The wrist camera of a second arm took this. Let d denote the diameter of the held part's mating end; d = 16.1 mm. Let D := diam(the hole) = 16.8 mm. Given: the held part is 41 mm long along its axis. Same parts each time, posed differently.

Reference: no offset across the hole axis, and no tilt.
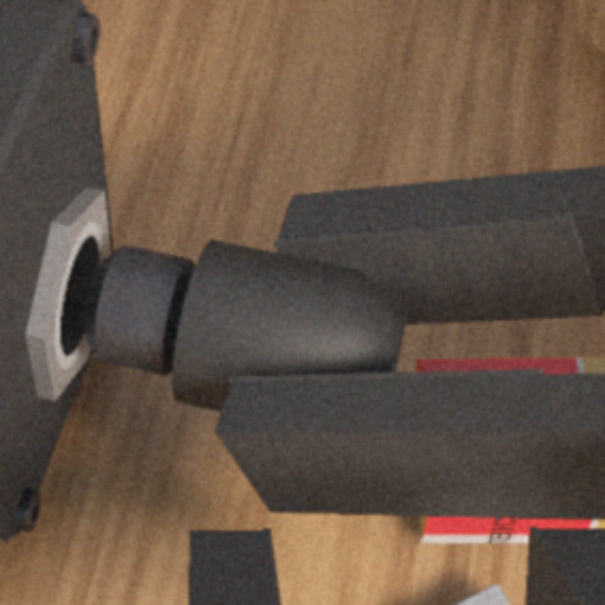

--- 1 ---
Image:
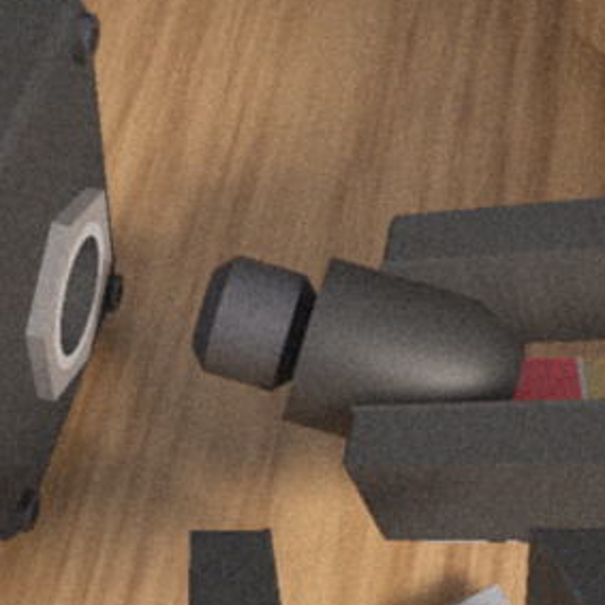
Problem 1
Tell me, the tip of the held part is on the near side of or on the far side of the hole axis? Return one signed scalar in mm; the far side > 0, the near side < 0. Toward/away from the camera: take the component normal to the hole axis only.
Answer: -3

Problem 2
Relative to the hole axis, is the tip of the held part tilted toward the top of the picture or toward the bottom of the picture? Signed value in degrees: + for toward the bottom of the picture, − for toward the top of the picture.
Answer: -4
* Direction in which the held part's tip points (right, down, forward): [-0.95, -0.29, 0.08]
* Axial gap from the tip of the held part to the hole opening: 18 mm

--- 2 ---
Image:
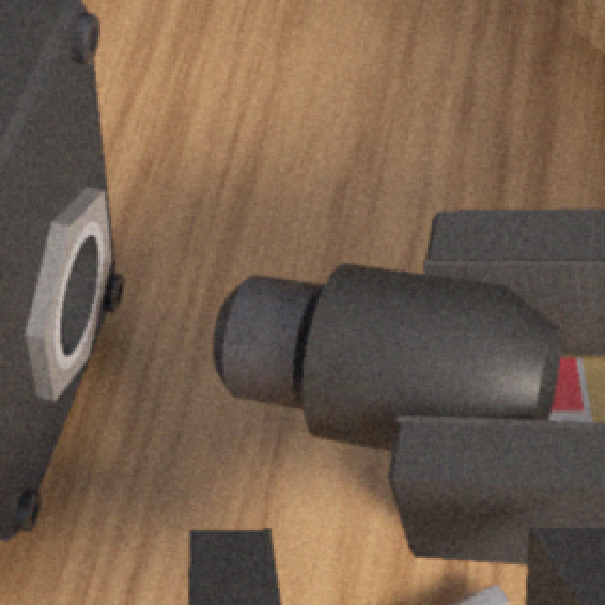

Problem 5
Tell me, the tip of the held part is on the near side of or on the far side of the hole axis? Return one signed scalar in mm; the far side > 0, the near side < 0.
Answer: -6

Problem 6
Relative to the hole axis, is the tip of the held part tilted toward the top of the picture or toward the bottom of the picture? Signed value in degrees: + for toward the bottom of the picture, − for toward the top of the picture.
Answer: +3
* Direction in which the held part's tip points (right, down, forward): [-0.91, -0.18, 0.36]
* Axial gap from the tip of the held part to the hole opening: 22 mm

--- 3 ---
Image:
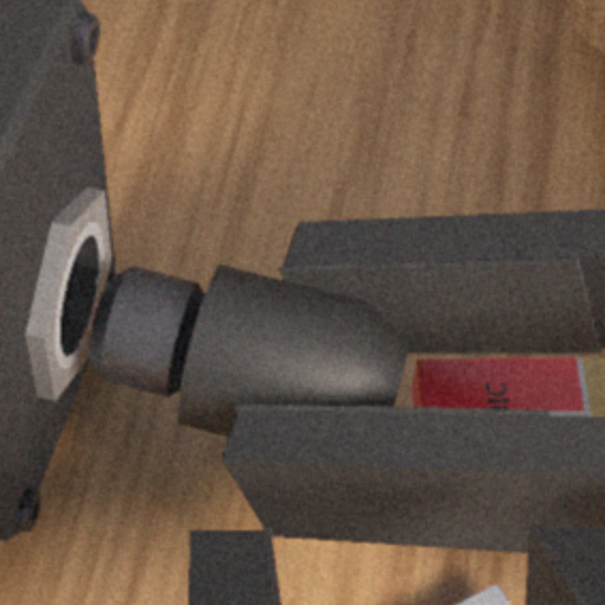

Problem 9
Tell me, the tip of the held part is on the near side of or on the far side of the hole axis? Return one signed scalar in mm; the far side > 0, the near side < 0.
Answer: +1

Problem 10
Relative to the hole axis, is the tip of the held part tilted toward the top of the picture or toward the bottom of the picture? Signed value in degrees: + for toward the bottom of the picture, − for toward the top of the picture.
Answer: -2
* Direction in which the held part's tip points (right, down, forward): [-0.96, -0.26, 0.12]
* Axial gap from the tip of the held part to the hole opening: 3 mm

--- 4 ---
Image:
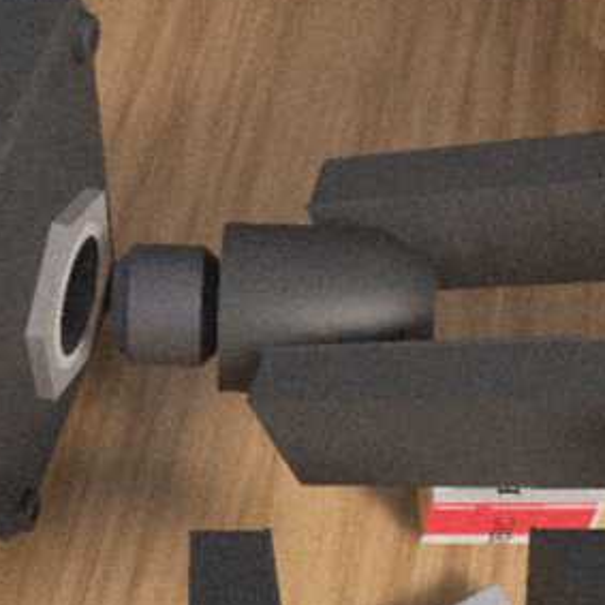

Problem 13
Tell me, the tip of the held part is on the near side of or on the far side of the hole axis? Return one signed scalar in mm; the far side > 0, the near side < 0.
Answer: -5

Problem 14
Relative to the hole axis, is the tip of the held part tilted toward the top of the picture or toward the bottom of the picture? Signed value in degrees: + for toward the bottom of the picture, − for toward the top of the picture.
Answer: +10
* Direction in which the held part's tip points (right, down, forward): [-1.00, -0.04, 0.06]
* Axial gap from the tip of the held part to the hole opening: 6 mm

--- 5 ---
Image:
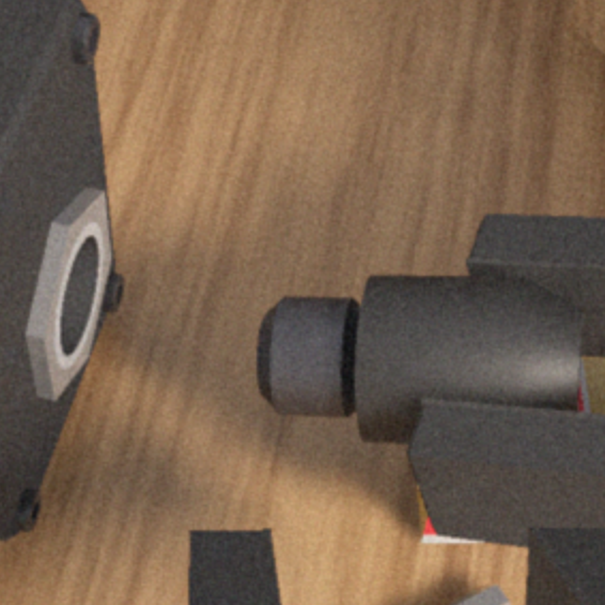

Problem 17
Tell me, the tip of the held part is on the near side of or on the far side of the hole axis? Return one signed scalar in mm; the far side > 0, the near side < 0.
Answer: +4

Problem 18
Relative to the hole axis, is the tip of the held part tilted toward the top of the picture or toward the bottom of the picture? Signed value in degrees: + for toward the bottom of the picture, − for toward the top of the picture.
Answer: +10
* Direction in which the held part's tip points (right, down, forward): [-0.96, -0.05, 0.27]
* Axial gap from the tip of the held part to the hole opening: 26 mm

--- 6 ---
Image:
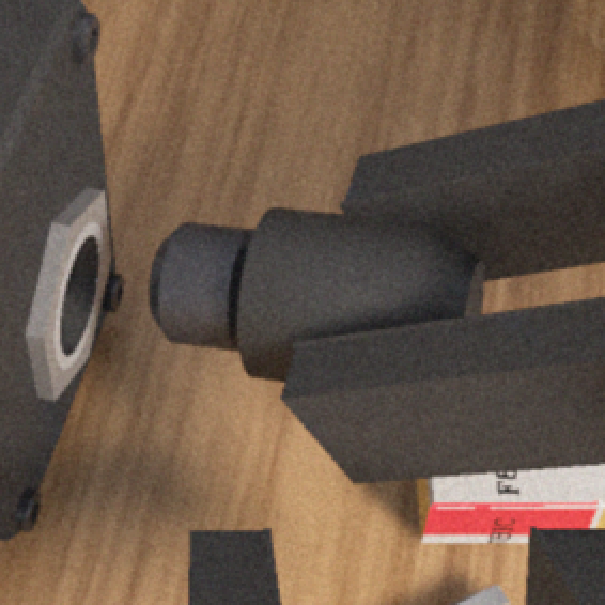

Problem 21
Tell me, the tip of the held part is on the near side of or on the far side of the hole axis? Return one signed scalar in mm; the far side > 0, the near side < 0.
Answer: -2

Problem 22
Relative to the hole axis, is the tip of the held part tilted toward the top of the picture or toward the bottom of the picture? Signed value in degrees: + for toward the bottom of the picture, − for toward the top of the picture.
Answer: +5
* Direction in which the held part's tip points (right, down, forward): [-0.94, -0.15, 0.32]
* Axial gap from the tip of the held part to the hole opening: 11 mm

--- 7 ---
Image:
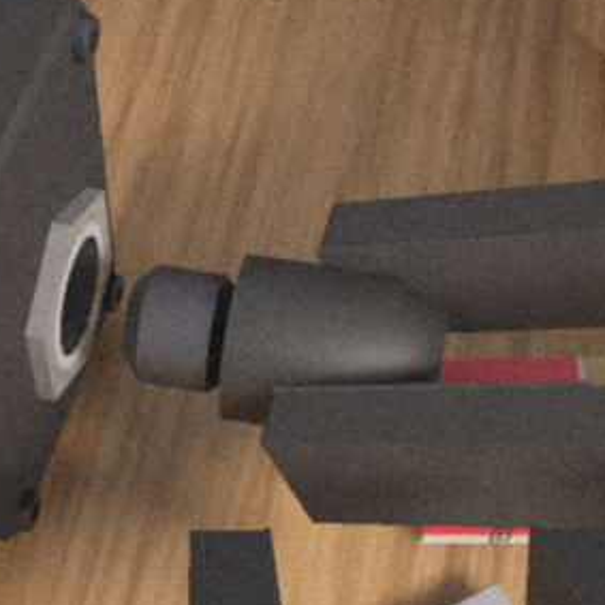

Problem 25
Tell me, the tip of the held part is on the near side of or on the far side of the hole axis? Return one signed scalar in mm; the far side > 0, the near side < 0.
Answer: -1

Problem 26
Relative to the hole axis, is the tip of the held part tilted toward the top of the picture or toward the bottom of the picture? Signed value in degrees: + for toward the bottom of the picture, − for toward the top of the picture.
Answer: +4
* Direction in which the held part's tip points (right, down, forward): [-0.98, -0.16, 0.14]
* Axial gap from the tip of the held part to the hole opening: 8 mm
